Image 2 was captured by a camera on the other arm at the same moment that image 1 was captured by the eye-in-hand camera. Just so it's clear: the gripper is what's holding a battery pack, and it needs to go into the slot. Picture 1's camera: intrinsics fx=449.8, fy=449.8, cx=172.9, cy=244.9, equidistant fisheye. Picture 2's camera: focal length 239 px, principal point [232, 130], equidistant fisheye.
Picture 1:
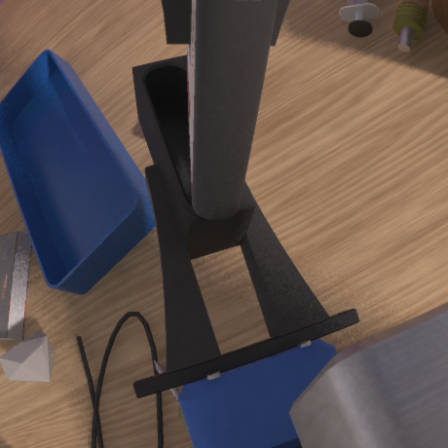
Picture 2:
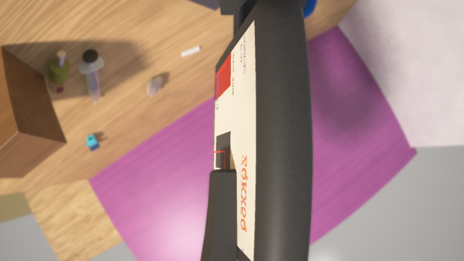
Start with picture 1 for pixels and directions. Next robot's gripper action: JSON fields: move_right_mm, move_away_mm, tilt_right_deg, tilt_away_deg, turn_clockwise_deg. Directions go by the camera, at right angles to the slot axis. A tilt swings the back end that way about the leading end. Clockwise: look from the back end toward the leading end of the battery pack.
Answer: {"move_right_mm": -8.4, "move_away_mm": 5.8, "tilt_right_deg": 1, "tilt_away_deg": -4, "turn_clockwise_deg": -17}

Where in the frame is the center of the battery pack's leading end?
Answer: [211, 138]

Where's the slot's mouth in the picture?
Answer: [188, 128]

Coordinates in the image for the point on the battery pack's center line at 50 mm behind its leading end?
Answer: [219, 21]

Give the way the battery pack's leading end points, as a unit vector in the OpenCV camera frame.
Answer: [0.02, 0.44, 0.90]

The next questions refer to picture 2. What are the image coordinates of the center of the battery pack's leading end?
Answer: [249, 44]

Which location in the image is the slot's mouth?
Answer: [260, 49]

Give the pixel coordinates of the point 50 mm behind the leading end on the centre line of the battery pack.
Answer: [249, 173]

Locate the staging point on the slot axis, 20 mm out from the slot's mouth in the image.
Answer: [262, 92]

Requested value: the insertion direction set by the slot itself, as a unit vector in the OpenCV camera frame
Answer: [0.00, -0.98, 0.19]

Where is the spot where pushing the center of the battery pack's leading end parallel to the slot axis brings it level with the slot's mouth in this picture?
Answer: [248, 38]

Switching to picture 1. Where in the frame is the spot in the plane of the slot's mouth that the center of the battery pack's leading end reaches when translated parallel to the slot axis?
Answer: [210, 142]

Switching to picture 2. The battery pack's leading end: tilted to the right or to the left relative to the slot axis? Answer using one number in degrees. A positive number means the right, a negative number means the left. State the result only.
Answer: 1

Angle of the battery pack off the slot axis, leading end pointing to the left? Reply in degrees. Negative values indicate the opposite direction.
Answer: -1

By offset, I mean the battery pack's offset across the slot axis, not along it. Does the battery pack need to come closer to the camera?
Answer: No.

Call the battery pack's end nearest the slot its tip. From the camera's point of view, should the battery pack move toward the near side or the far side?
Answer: Toward the far side.
